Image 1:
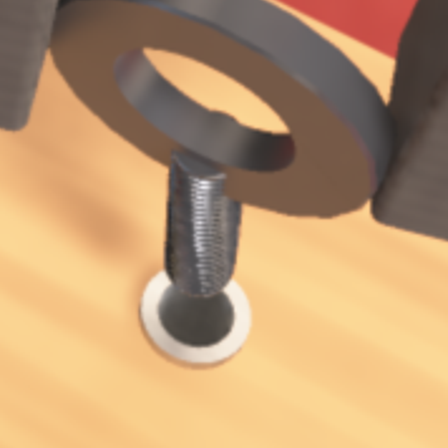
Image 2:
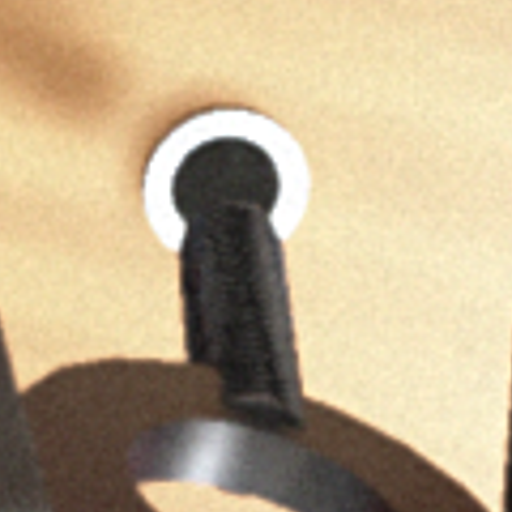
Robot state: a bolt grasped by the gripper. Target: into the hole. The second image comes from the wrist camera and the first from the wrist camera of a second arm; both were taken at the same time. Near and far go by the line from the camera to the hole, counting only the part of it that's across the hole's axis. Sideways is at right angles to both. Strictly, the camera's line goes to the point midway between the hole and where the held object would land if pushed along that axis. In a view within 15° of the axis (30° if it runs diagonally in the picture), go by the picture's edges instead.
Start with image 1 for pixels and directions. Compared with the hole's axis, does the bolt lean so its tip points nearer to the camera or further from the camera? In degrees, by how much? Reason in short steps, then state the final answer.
If it were straight, the bolt would be seen about 27° from end-on
It's seen about 22° from end-on
Its rear end leans 27 - 22 = 5° nearer to the camera, so its tip points further from the camera
Answer: further, 5°
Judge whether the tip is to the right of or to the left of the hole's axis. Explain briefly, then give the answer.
Tip at (199, 265), hole at (196, 312)
Gap along the axis ≈ 9.3 mm
Pushed straight in, it lands at (181, 310)
Its miss has a component of 14.2 px to the left
Scale that way ≈ 11.73 px/mm
Offset = 14.2 / 11.73 = 1.2 mm
Answer: left
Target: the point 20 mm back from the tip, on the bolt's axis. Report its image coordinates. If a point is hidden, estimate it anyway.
(208, 166)
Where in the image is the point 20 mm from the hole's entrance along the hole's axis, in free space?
(237, 211)
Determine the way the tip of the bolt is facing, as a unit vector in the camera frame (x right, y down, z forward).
[0.17, 0.46, 0.87]
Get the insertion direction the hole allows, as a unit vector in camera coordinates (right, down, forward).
[0.04, 0.51, 0.86]
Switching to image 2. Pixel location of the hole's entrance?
(226, 188)
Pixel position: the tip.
(230, 245)
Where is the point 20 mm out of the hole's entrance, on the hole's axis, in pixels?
(286, 311)
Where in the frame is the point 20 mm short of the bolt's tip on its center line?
(246, 408)
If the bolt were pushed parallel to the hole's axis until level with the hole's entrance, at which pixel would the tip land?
(204, 191)
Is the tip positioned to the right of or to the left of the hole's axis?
left
